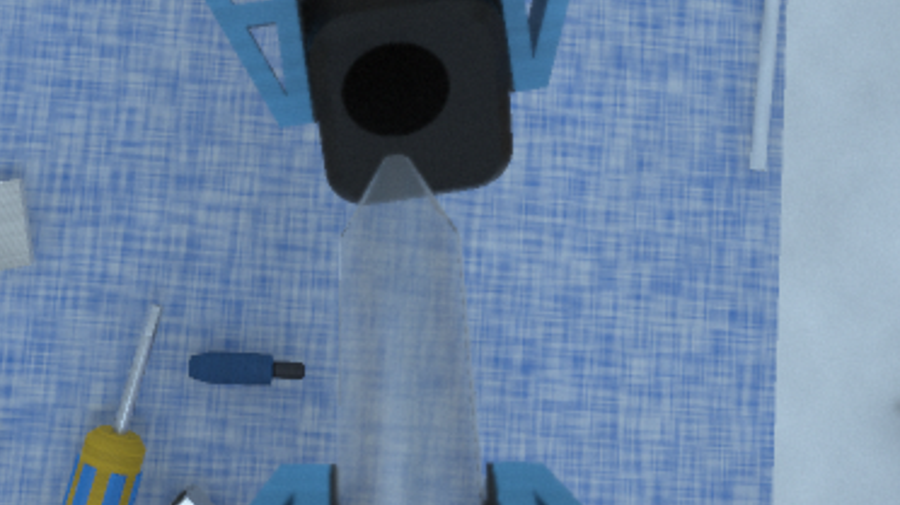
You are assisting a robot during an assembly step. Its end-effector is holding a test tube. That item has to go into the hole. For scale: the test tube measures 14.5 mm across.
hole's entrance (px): (395, 90)
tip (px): (396, 164)
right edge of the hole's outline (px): (448, 76)
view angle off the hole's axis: 31°
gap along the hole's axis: 19 mm
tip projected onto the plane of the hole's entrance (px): (378, 90)
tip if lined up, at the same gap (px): (415, 163)
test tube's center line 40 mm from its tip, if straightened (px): (452, 391)
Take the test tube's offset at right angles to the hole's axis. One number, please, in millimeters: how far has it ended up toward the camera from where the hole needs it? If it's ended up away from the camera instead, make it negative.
+1 mm
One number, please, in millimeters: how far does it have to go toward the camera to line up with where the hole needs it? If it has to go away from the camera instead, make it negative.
-1 mm
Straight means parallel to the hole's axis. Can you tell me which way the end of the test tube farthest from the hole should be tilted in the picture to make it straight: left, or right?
Right
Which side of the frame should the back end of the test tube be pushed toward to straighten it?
Right
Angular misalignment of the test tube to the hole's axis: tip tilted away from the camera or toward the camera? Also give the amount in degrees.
toward, 12°
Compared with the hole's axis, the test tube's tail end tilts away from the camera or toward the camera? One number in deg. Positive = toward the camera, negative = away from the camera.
-12
